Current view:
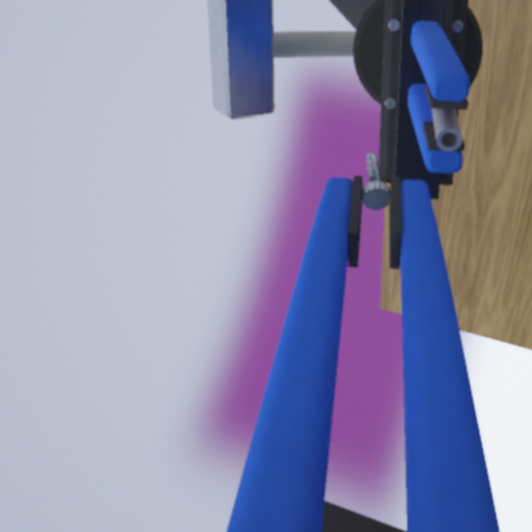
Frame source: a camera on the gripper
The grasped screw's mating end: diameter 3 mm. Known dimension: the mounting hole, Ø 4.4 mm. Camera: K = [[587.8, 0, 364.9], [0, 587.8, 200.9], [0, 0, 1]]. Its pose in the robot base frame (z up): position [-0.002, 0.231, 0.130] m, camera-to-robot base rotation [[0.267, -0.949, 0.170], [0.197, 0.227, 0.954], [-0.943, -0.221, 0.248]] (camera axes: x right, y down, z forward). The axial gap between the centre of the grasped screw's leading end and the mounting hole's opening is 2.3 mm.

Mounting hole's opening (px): (449, 139)
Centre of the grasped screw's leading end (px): (371, 157)
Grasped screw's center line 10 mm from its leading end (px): (374, 179)
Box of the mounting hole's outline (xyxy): [441, 132, 457, 147]
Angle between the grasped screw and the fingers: 9°
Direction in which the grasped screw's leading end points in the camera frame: [-0.06, -0.64, 0.77]
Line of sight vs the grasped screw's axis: 36°
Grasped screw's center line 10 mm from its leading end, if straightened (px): (370, 176)
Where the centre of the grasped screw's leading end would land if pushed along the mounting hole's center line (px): (372, 152)

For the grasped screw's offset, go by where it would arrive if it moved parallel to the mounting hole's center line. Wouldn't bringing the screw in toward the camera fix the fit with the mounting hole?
Yes

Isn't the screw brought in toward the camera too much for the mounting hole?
No

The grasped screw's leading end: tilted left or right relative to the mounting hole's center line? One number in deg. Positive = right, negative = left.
-5

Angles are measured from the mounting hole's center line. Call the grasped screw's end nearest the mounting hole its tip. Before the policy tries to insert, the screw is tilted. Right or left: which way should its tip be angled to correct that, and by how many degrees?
Right, 5 degrees

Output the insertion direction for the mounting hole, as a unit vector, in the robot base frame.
[0.67, 0.68, 0.30]

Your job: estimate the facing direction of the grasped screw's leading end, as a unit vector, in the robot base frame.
[0.72, 0.58, 0.39]

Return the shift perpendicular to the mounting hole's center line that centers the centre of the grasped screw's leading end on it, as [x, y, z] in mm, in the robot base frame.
[8.0, 0.5, -19.3]

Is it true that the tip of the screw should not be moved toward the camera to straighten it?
Yes

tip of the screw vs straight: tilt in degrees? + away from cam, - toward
-7°

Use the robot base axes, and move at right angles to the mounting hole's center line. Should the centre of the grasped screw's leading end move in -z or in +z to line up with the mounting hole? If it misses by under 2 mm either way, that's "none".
-z
